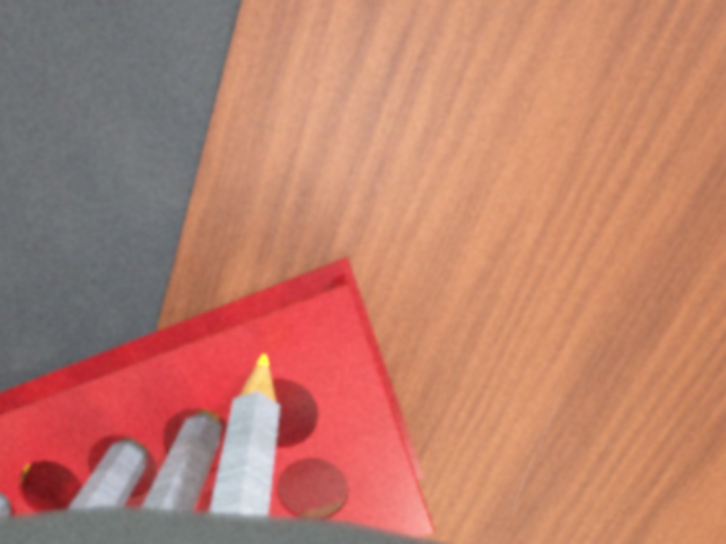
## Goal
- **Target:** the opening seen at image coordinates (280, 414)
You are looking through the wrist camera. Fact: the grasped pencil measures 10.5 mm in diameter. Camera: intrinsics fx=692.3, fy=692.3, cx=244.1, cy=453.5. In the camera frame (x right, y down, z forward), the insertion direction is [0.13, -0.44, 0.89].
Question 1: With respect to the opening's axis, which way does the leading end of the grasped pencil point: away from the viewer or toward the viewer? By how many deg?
9° toward
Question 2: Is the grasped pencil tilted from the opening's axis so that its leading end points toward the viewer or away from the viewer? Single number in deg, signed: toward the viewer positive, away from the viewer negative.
9
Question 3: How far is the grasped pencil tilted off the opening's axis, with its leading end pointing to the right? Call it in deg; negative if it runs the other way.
-4
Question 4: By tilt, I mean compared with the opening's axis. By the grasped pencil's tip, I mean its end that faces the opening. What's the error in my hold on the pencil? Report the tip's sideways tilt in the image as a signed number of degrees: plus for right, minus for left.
-4°
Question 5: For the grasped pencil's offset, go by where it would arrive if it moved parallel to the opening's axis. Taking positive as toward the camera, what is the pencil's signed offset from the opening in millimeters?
+14.2 mm
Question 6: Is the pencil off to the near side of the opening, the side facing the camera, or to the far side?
near
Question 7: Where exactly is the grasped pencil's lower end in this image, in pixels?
(263, 357)
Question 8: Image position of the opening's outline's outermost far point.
(271, 446)
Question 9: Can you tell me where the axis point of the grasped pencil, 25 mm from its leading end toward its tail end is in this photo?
(254, 417)
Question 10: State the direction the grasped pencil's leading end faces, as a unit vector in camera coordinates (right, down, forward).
[0.10, -0.58, 0.81]
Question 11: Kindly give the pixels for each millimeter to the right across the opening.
4.2
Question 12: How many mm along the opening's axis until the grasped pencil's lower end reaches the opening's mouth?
4.2 mm
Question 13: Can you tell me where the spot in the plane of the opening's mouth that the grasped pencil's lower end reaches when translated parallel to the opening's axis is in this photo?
(265, 351)
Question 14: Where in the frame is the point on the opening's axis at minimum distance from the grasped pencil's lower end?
(279, 421)
